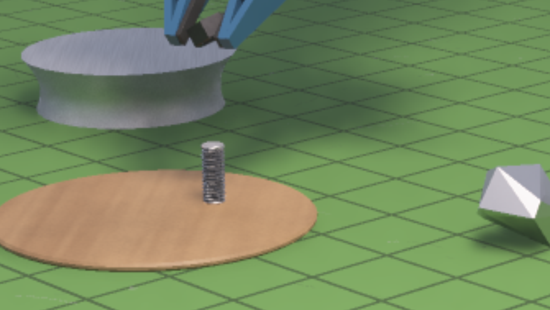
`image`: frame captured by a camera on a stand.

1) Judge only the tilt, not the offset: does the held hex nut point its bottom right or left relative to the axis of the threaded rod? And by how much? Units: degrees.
right, 27 degrees
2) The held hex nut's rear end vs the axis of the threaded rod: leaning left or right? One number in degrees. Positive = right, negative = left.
-27
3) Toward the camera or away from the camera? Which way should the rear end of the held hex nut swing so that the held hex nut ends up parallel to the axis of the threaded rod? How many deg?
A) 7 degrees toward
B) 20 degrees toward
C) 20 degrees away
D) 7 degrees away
B
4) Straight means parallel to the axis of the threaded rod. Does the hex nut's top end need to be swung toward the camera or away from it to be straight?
The top end needs to be swung toward the camera.
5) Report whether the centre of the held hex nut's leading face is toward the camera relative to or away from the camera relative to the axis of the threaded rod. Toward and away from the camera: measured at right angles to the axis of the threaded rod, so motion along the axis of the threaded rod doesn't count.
away
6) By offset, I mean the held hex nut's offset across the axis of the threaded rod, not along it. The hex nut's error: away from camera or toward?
Away from the camera.
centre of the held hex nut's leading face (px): [214, 38]
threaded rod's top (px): [212, 144]
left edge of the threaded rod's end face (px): [201, 144]
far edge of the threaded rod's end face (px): [212, 141]
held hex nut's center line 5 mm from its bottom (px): [204, 21]
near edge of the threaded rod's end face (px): [212, 147]
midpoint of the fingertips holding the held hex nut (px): [199, 42]
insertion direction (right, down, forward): [0.02, 0.96, 0.27]
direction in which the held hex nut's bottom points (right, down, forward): [0.48, 0.88, -0.04]
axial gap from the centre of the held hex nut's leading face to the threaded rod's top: 2.52 cm
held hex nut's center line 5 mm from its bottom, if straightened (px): [213, 19]
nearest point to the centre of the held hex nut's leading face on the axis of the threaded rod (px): [209, 46]
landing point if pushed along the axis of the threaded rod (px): [216, 135]
